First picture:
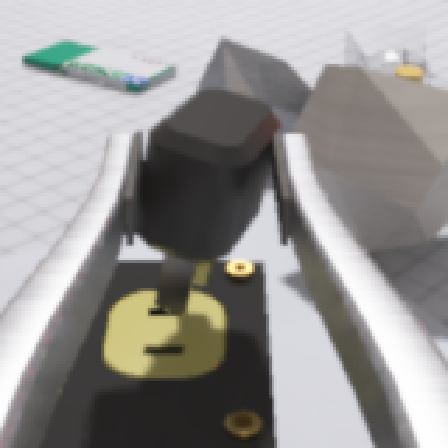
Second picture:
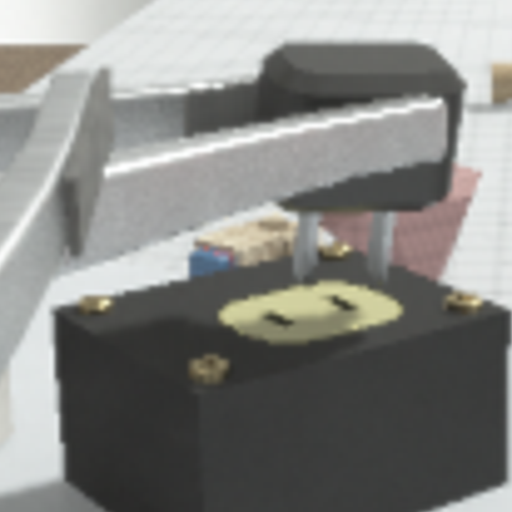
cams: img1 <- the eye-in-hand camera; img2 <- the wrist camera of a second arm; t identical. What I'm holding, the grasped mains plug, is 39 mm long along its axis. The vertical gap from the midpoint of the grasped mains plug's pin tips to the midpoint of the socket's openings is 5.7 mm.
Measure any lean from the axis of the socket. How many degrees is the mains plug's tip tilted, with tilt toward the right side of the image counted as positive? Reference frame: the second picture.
-7°
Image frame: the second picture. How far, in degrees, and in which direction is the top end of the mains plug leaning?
7° to the right
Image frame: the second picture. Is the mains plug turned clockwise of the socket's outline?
Yes.
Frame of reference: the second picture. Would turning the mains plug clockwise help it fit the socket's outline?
No.
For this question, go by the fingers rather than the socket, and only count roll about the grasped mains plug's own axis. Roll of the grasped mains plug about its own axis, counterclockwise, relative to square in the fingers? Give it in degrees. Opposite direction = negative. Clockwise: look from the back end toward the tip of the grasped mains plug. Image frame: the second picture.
-19
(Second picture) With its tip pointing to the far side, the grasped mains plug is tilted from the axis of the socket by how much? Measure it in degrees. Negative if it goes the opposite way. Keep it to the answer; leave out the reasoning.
9
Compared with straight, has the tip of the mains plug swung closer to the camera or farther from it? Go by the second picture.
farther
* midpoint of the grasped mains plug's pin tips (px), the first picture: (181, 294)
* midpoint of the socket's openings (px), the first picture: (165, 330)
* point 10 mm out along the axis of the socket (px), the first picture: (164, 286)
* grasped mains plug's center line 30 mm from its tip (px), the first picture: (211, 158)
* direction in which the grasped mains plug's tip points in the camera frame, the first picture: [-0.20, 0.91, 0.37]
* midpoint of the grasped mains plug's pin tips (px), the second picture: (339, 278)
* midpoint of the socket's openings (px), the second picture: (310, 310)
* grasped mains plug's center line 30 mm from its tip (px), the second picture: (359, 110)
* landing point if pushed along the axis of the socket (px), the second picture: (339, 310)
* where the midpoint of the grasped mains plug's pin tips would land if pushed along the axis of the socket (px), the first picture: (181, 319)
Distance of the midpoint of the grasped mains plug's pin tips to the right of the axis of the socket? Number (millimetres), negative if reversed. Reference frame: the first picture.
3
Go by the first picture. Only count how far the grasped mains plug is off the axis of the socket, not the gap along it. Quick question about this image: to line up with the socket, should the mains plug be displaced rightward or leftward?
It should be displaced leftward.
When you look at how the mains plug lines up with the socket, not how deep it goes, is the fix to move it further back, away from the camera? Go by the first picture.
No
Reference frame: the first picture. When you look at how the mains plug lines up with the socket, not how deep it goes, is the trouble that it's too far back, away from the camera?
Yes
